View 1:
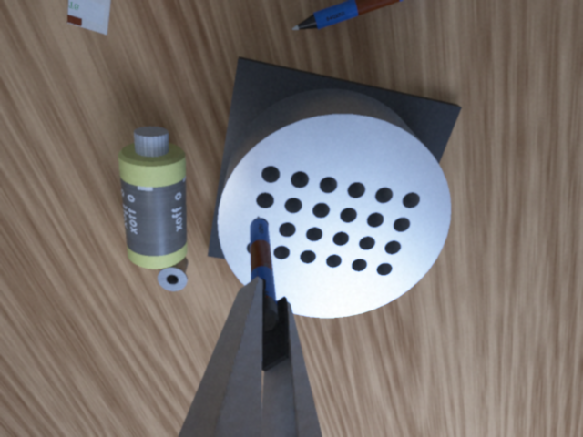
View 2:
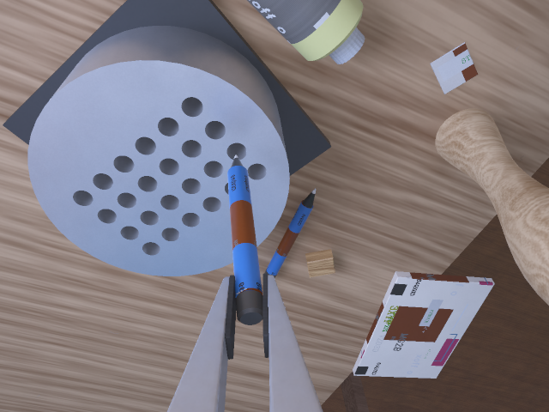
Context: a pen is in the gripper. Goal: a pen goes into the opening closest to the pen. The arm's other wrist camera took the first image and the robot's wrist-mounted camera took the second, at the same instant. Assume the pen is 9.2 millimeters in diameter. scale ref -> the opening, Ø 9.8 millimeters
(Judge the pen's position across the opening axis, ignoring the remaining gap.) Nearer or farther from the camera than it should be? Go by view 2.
nearer
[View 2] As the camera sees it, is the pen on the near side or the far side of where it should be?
the near side
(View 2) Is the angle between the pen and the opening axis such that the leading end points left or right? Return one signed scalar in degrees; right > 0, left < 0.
-2.7
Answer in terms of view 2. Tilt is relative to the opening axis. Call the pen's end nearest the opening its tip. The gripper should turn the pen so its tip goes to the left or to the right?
So the tip goes to the right.
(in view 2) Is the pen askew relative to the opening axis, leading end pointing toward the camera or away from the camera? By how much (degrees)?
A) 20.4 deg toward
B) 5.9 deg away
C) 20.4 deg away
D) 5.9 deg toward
D
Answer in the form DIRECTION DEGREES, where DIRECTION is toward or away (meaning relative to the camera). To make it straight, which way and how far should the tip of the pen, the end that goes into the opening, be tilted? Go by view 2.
away 5.9
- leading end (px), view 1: (258, 216)
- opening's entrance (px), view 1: (265, 200)
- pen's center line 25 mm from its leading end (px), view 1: (259, 237)
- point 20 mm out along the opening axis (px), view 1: (264, 218)
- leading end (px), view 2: (236, 155)
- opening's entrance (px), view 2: (236, 151)
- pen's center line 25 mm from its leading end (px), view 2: (239, 190)
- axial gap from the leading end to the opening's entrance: 12.0 mm
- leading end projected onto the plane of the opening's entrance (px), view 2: (235, 143)
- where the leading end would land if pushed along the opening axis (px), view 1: (258, 205)
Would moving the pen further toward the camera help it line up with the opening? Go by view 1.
Yes
